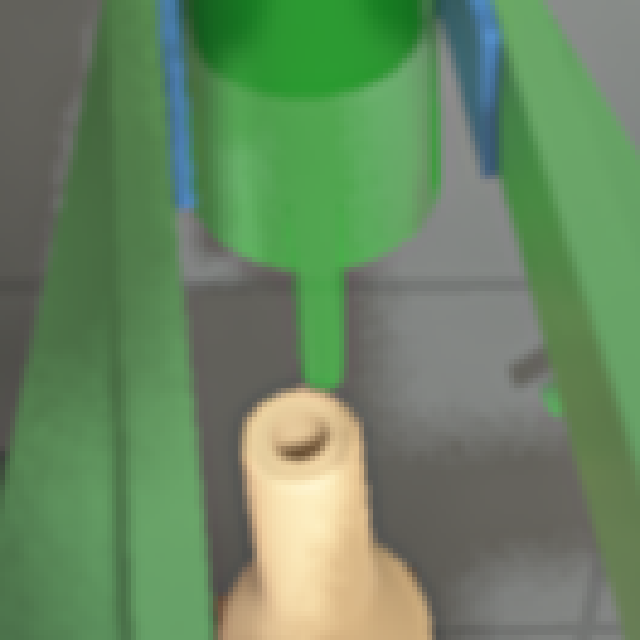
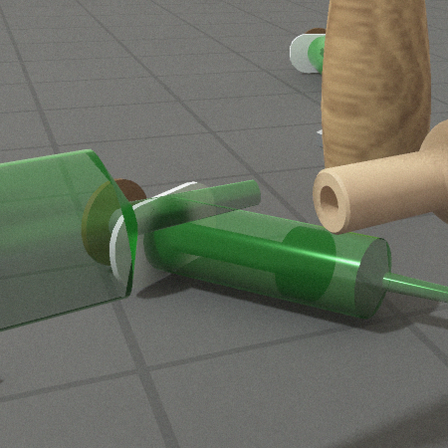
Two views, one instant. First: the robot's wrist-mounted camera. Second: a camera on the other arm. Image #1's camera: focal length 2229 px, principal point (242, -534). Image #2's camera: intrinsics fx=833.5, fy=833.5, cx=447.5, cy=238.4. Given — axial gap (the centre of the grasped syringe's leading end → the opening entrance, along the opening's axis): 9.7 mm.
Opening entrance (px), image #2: (328, 202)
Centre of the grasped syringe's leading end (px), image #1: (322, 372)
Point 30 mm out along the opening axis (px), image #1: (262, 146)
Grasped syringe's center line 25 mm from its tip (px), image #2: (49, 236)

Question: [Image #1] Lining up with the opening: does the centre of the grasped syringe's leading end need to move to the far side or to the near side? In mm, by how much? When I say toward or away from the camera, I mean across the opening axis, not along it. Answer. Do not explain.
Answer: Far side, 3 mm

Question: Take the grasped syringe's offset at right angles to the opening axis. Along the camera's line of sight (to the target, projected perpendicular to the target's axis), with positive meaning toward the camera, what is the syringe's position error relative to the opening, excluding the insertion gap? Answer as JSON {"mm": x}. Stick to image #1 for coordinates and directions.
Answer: {"mm": 3}

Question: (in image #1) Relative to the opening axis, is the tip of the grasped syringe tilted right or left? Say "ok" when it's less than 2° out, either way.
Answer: Left
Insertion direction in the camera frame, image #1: [0.10, 0.88, 0.46]
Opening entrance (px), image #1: (299, 436)
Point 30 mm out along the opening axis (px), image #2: (103, 251)

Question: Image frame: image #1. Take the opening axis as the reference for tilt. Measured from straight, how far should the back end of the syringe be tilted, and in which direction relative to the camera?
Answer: 3°, toward the camera

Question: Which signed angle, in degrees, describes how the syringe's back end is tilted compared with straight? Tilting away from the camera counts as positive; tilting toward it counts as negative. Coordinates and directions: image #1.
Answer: +3°
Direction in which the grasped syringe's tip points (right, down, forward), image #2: [0.80, -0.23, 0.55]
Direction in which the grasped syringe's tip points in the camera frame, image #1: [0.05, 0.91, 0.42]
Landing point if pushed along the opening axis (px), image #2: (319, 179)
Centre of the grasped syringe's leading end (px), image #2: (255, 192)
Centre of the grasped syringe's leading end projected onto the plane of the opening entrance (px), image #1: (333, 460)
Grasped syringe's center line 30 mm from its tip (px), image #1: (308, 48)

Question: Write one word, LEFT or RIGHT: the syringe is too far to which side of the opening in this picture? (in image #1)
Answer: RIGHT

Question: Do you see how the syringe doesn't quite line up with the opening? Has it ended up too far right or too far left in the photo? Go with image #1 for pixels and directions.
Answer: It's ended up too far right.
